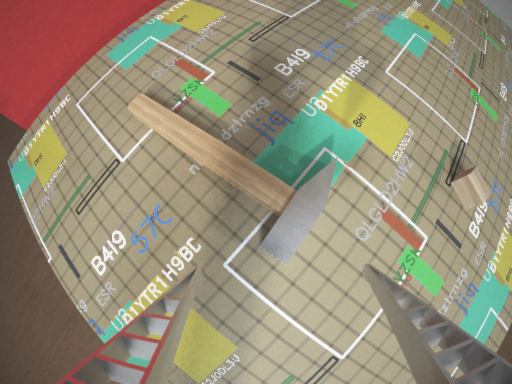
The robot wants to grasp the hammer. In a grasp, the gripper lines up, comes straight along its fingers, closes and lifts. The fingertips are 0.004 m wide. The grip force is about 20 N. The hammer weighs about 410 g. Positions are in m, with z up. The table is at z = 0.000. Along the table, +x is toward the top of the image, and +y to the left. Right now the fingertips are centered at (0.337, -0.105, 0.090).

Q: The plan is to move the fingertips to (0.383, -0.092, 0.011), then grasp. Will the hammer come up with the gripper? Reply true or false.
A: false
